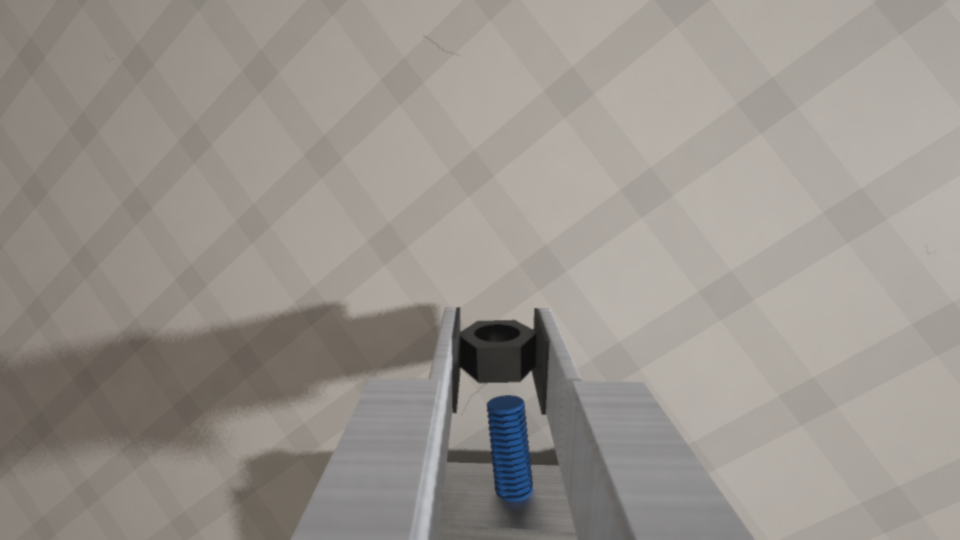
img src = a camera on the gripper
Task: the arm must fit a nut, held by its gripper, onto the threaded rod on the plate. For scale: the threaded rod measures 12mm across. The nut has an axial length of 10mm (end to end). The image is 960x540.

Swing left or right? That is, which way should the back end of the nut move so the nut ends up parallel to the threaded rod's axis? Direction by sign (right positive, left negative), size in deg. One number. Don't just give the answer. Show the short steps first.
Leading end at (498, 366)
10 mm back along its center line: (497, 333)
If it were straight, that would be at (494, 331)
The difference has a component of 2.6 px right
At about 3.6 px/mm, that's 2.6 / 3.6 = 0.7 mm
Its back end leans asin(0.7 / 10) = 4° that way, so its leading end points left
=> -4
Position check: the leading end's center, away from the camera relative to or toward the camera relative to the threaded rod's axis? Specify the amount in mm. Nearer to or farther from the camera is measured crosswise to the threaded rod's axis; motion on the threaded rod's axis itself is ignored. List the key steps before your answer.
Leading end at (498, 366), threaded rod at (505, 402)
Gap along the axis ≈ 13.4 mm
Pushed straight on, it lands at (502, 411)
Its miss has a component of 9.4 px toward the camera
Scale that way ≈ 1.43 px/mm
Offset = 9.4 / 1.43 = 6.6 mm
=> Toward, 6.6 mm
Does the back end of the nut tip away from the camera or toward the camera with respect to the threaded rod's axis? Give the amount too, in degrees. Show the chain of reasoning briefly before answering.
If it were straight, the nut would be seen about 72° from end-on
It's seen about 63° from end-on
Its back end leans 72 - 63 = 9° toward the camera, so its leading end points away from the camera
=> Toward, 9°
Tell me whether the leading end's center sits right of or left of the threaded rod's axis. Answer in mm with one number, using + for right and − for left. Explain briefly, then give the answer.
Leading end at (498, 366), threaded rod at (505, 402)
Gap along the axis ≈ 13.4 mm
Pushed straight on, it lands at (502, 411)
Its miss has a component of 3.5 px left
Scale that way ≈ 3.43 px/mm
Offset = 3.5 / 3.43 = 1.0 mm
=> -1.0
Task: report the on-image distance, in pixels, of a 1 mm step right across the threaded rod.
3.3
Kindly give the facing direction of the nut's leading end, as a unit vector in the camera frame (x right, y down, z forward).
[0.04, 0.97, 0.24]
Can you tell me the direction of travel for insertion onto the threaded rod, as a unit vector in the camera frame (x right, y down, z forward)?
[0.11, 0.99, 0.10]
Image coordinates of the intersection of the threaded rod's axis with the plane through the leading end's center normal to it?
(500, 359)
